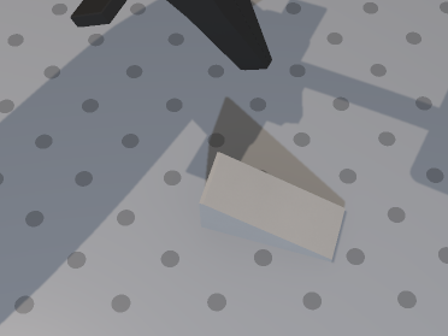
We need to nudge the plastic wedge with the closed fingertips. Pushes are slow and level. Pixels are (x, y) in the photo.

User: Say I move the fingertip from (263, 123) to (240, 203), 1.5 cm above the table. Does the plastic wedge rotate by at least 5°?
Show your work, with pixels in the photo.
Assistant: In the photo, it goes mostly down.
The center of mass is at (256, 206). Projected to the push's height, it's at (257, 200).
The push's line passes left of the center of mass.
Pushing down, left of the center of mass, turns it counterclockwise.
Answer: Yes
